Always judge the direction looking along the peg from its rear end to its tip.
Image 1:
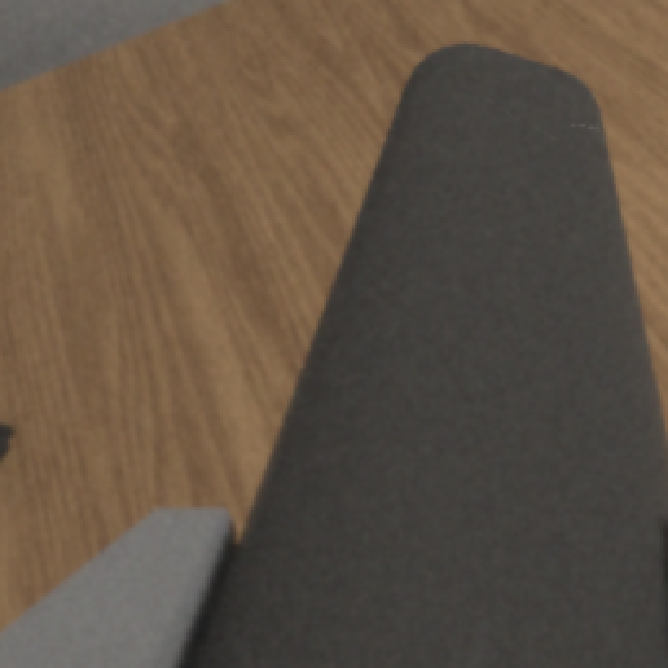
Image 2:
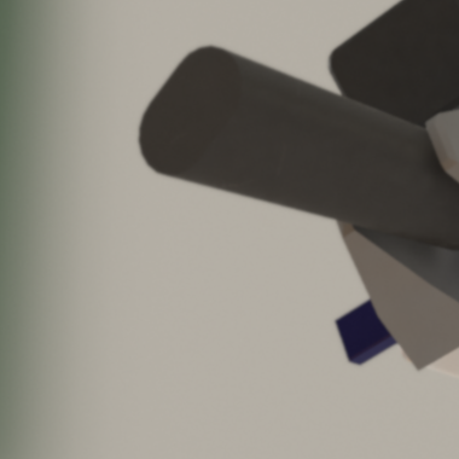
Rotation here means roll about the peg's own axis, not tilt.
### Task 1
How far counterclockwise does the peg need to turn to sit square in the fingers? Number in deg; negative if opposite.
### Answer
+17.8
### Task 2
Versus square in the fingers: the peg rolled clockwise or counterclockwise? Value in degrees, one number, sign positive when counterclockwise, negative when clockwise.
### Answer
-17.8
